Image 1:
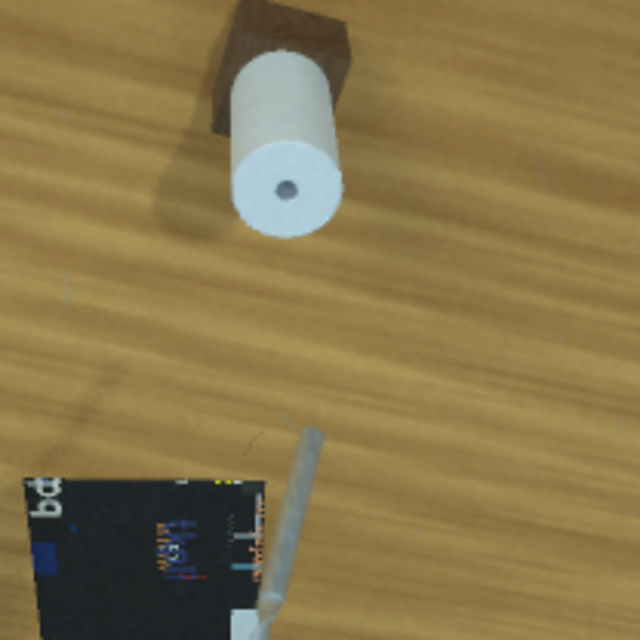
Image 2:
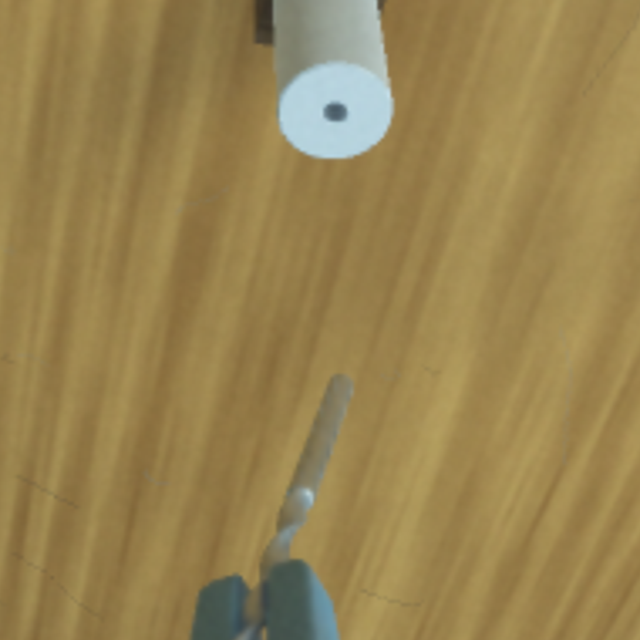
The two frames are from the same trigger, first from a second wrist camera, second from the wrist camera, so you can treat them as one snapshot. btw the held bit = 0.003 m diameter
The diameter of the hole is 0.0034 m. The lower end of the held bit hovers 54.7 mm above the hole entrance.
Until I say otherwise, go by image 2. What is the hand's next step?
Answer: Tilt the held bit's rear end 13° right and 14° away from the camera, pivoting on its leading end. Move the held bit 2.0 mm right and 1.2 mm towards the camera. Then push it straight in.
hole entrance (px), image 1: [287, 191]
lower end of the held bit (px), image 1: [312, 432]
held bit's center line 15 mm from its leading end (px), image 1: [286, 536]
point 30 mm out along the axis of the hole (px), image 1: [294, 303]
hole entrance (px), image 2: [334, 113]
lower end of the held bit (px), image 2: [341, 383]
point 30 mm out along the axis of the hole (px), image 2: [346, 242]
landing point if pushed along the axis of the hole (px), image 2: [321, 121]
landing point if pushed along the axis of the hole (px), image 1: [294, 203]
